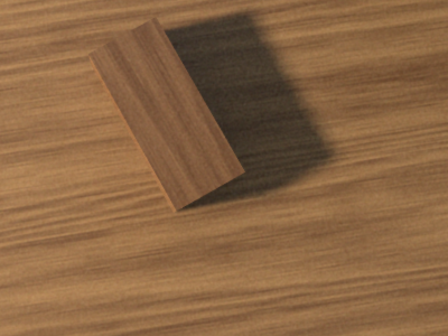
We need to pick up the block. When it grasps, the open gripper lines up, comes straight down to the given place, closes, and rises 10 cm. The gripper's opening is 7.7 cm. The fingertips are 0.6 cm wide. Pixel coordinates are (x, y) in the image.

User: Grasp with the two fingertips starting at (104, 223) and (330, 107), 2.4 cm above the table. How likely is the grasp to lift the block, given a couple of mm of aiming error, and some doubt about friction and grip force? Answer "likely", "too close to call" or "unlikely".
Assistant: too close to call
